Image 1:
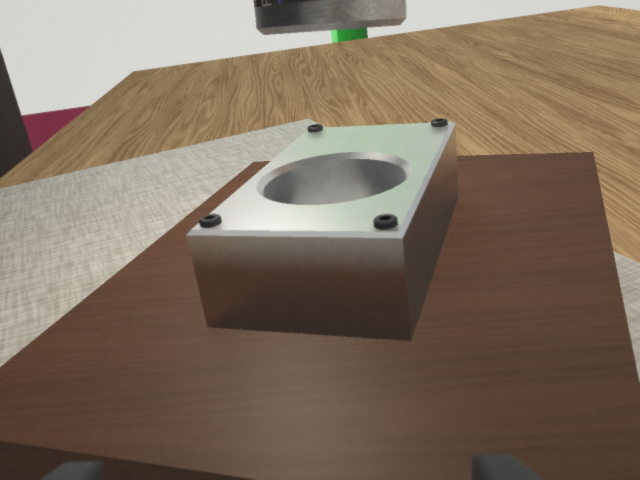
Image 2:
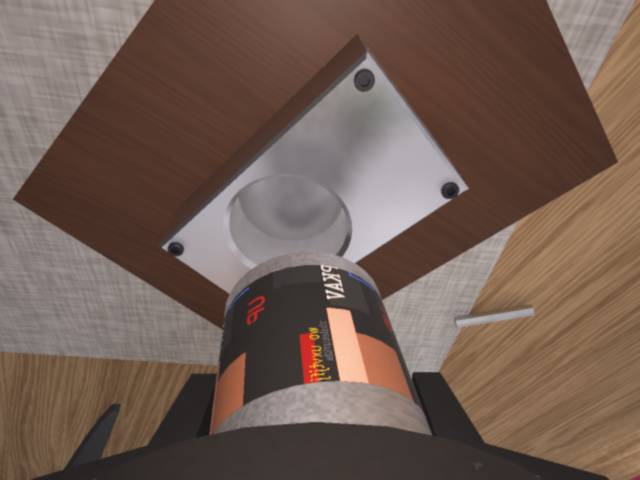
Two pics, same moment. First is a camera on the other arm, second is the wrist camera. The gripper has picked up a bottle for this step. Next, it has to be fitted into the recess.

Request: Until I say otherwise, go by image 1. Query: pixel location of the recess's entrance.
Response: (333, 175)
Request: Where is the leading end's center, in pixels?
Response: (331, 30)
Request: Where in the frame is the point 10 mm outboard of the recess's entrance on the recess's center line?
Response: (329, 146)
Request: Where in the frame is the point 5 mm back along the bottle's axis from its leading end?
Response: (330, 13)
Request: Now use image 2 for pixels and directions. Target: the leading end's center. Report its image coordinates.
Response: (303, 310)
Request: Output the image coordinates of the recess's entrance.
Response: (288, 232)
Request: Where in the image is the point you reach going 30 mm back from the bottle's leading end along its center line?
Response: (314, 397)
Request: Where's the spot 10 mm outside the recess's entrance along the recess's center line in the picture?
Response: (286, 247)
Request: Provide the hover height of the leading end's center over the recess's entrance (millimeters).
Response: 45.4 mm
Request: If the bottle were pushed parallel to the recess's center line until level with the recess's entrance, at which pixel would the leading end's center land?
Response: (306, 226)
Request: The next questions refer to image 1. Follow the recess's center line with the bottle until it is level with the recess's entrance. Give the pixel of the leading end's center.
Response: (347, 168)
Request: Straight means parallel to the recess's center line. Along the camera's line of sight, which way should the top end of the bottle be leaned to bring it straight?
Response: Toward the camera
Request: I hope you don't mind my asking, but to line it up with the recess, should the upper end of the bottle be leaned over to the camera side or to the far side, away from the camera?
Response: Camera side
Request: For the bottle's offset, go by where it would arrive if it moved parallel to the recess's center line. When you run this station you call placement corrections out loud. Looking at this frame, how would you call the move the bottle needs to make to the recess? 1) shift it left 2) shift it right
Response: 1
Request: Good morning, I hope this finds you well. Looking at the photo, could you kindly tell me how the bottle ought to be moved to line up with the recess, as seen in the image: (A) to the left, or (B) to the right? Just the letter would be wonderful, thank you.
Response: A
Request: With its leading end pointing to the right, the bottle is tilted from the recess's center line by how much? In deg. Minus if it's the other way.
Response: -3
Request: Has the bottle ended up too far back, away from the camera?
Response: Yes
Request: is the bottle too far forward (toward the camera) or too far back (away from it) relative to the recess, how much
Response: too far back, 6.1 mm
